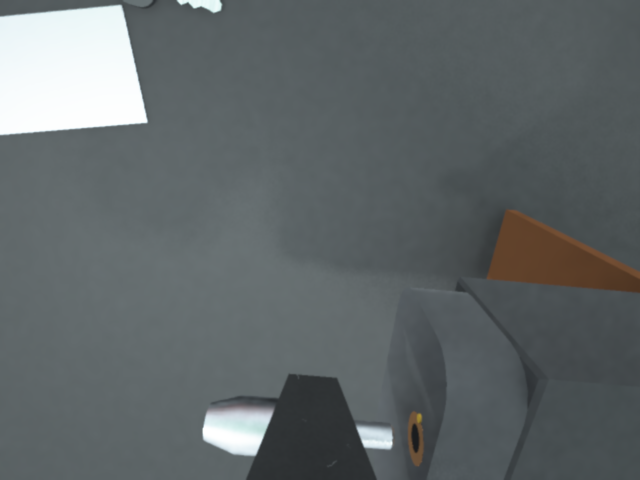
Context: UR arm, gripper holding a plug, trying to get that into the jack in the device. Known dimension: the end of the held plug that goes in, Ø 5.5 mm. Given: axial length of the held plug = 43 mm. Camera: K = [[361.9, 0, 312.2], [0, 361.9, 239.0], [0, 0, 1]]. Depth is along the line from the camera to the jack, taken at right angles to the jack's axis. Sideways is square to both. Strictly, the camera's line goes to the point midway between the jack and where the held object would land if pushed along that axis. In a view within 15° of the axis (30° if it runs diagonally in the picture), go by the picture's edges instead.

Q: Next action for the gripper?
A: It's lined up and straight, so guide it straight in.
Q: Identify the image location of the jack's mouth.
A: [415, 437]
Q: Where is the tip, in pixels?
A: [392, 436]
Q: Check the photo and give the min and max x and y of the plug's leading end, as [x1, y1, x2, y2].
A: [390, 427, 394, 445]
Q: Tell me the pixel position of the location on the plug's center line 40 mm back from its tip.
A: [220, 422]
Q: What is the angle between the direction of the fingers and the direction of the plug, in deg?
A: 90 degrees
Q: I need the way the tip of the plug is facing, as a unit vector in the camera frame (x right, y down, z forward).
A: [1.00, 0.09, 0.02]
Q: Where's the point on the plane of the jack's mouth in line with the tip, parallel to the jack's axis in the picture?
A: [415, 438]
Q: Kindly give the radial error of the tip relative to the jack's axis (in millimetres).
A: 0.2 mm
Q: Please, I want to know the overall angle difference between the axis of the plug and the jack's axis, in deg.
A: 0 degrees
